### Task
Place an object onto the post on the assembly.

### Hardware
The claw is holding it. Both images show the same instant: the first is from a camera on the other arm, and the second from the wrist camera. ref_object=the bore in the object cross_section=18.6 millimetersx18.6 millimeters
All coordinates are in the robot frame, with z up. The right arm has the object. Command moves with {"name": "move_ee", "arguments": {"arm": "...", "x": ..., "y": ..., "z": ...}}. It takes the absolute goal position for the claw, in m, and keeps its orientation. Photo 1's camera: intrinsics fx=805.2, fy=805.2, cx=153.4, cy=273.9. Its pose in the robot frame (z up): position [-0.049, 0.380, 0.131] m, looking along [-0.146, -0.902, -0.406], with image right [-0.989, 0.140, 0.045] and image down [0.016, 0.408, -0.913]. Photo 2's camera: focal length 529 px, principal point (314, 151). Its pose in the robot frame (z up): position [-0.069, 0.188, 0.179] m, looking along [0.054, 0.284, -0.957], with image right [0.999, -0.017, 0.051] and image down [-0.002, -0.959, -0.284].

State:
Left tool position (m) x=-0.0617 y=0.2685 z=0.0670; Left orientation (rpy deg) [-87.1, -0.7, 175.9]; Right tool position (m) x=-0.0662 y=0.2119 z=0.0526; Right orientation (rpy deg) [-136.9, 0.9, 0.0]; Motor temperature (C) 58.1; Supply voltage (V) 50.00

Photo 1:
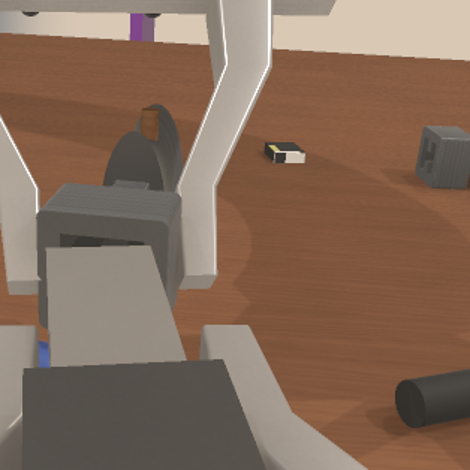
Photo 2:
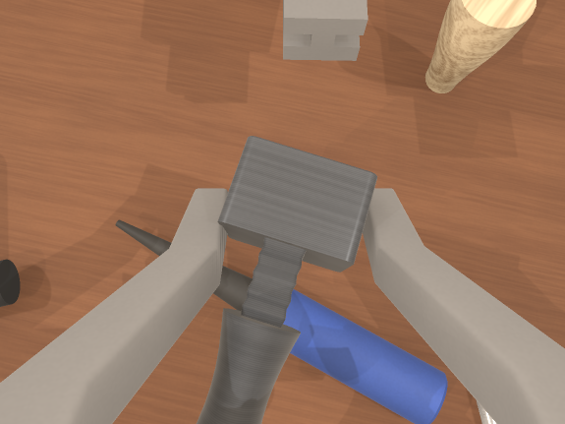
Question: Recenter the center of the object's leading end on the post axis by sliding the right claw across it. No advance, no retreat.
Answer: {"name": "move_ee", "arguments": {"arm": "right", "x": -0.0631, "y": 0.2125, "z": 0.0640}}
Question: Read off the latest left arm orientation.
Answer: [-87.1, -0.7, 175.9]
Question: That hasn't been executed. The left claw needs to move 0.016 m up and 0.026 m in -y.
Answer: {"name": "move_ee", "arguments": {"arm": "left", "x": -0.0617, "y": 0.2425, "z": 0.0830}}
